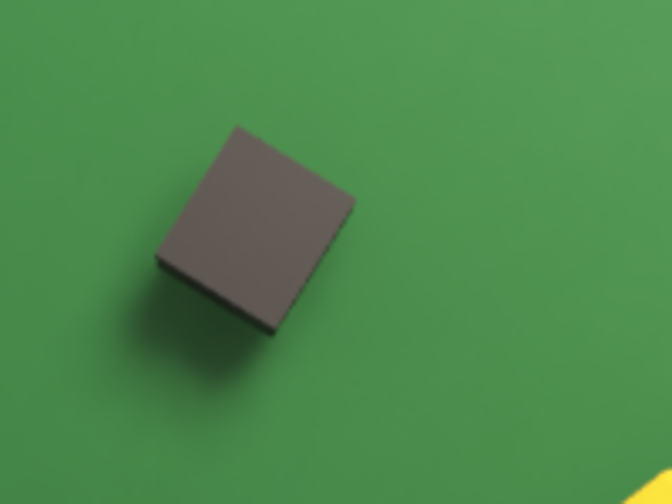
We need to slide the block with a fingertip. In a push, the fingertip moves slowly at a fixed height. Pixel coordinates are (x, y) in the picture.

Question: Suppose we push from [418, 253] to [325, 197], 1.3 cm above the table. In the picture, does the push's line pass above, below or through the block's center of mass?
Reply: Above it

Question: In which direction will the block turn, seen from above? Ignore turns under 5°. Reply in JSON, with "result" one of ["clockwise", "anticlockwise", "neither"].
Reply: {"result": "anticlockwise"}
